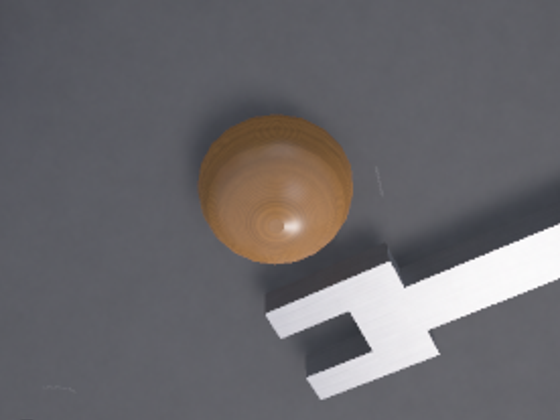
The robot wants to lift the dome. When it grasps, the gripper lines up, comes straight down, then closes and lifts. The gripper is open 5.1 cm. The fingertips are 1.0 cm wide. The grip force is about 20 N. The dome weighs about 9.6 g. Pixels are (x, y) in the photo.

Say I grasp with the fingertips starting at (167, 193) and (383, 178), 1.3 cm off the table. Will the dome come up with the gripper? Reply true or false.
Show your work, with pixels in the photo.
Way in: clear.
The fingers overlap it by 0.6 cm from their tips.
They meet a corner or a slope.
That's too steep for friction to hold.
Answer: false
